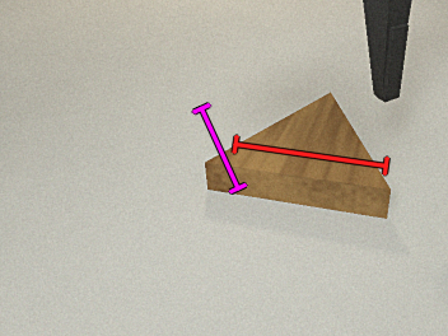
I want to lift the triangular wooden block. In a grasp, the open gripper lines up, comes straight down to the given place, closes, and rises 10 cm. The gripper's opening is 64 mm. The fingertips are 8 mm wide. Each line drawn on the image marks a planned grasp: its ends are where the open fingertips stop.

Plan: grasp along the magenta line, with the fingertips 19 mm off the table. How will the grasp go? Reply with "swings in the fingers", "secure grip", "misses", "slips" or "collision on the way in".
misses
